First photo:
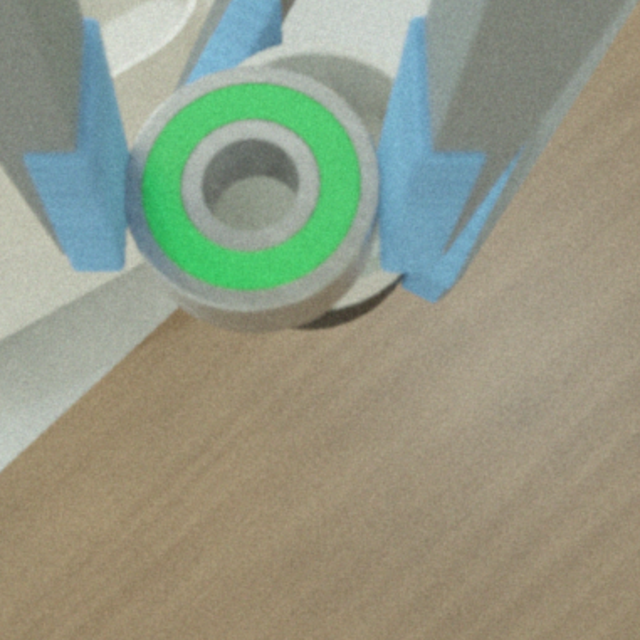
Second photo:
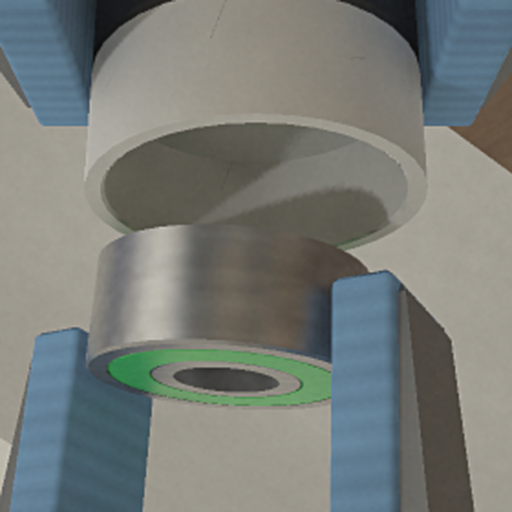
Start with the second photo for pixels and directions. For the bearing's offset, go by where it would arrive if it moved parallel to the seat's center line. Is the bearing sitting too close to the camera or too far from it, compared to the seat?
Too far
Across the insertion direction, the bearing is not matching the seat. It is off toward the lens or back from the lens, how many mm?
Back from the lens, 11.1 mm.
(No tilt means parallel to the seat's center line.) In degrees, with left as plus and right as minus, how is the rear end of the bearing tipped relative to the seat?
+3.8°
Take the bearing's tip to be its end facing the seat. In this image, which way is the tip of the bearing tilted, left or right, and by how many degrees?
Right, 3.8 degrees
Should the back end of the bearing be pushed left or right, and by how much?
Right, 3.8°
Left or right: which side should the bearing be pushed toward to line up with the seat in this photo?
right
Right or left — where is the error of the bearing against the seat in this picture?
Left
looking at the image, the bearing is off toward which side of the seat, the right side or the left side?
the left side
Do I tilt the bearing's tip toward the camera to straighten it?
No.
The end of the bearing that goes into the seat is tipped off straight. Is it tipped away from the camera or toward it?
toward
